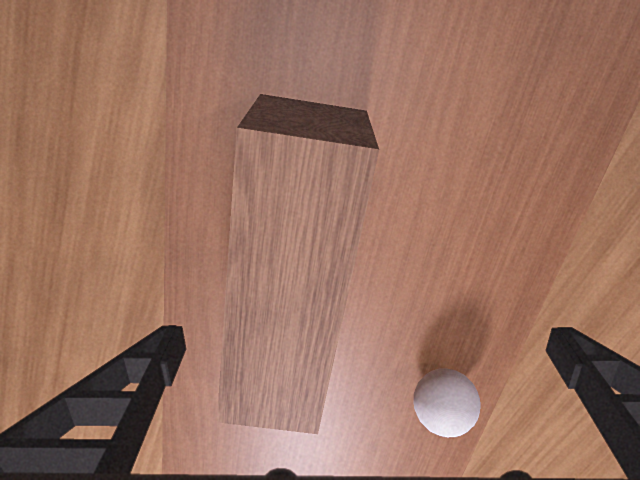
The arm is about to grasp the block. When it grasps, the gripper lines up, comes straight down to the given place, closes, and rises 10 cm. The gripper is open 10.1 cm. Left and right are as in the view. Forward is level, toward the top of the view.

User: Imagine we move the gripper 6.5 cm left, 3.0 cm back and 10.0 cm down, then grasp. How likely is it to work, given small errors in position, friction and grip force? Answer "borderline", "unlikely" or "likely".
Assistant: unlikely

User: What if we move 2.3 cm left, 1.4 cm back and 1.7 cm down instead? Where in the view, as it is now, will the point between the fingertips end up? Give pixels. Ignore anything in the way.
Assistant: [288, 337]
